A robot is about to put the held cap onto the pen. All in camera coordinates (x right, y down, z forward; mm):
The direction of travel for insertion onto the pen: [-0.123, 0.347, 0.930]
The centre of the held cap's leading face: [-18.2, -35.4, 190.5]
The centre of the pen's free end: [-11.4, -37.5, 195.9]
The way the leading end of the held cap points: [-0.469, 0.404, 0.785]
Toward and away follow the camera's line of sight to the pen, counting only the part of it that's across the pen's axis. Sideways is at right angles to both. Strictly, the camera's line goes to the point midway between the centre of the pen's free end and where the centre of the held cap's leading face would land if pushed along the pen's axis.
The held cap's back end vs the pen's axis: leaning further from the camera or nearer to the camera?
Further
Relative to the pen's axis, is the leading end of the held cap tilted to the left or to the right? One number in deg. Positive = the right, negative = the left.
-20.5
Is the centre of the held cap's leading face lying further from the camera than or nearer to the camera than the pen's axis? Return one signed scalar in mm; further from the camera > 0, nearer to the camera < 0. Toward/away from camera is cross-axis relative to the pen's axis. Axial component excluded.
-4
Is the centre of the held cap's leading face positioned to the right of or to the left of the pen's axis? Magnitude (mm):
7 mm left
